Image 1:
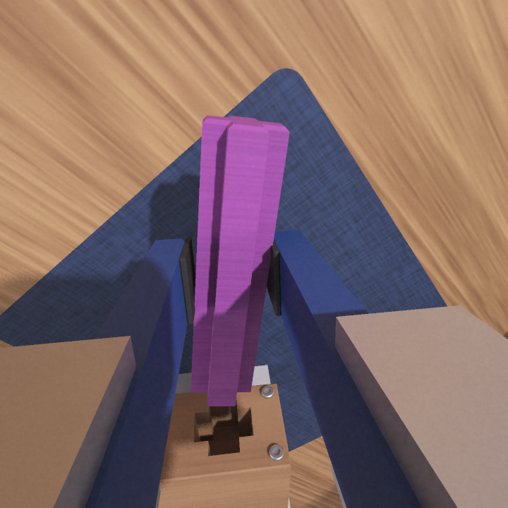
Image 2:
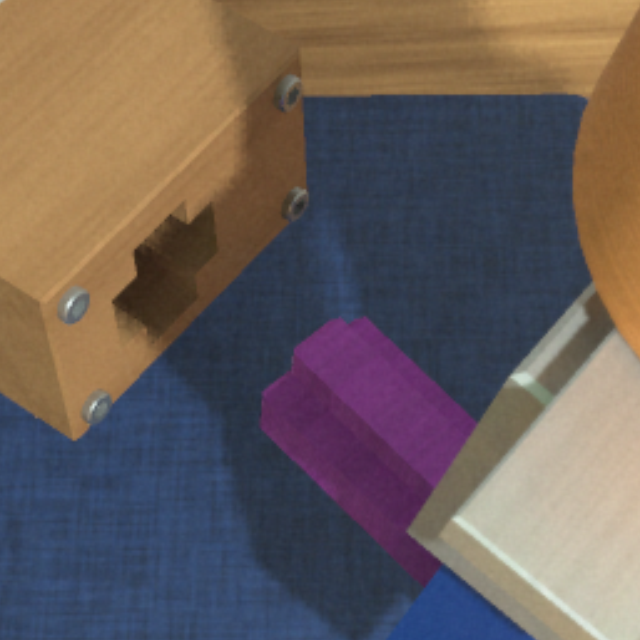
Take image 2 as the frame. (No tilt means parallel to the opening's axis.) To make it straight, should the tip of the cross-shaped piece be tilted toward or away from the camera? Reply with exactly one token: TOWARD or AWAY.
AWAY

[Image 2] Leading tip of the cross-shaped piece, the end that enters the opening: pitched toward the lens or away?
Toward the lens

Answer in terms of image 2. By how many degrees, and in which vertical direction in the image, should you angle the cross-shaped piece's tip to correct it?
12° down

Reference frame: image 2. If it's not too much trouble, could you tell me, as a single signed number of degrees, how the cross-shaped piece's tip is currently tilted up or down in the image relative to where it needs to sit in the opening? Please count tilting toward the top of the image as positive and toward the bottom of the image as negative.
+12°

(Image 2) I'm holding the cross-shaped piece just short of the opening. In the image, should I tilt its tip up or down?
Down

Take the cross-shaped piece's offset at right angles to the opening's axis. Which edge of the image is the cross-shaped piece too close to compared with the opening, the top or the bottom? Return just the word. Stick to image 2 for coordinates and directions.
bottom

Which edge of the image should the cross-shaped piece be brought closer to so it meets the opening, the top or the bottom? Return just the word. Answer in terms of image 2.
top

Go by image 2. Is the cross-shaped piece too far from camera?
No

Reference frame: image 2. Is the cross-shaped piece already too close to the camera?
Yes
